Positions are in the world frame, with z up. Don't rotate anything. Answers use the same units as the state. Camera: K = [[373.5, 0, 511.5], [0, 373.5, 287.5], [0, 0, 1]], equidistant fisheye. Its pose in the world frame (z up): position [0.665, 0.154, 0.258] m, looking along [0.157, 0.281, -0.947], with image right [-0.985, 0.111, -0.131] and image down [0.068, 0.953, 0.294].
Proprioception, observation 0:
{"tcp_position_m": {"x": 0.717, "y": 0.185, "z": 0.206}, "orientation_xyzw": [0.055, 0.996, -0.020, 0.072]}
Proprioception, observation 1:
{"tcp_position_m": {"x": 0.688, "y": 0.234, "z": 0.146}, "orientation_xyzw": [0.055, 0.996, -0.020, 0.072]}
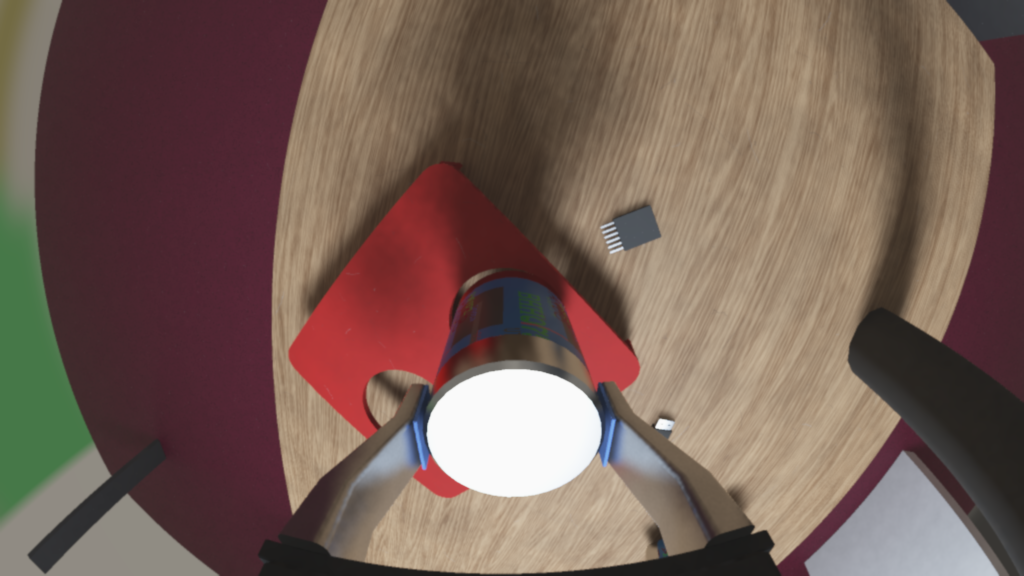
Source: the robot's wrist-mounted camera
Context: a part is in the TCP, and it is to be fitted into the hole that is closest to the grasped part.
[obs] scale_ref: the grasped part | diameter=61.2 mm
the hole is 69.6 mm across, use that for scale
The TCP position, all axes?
{"x": 0.688, "y": 0.234, "z": 0.146}

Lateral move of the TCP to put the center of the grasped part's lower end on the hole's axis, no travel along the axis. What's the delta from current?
{"x": 0.004, "y": 0.005, "z": 0.000}

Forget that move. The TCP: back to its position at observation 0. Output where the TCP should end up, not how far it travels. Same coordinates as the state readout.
{"x": 0.717, "y": 0.185, "z": 0.206}

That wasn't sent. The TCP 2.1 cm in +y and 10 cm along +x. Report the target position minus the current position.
{"x": 0.100, "y": 0.021, "z": 0.000}

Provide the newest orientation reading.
[0.055, 0.996, -0.020, 0.072]
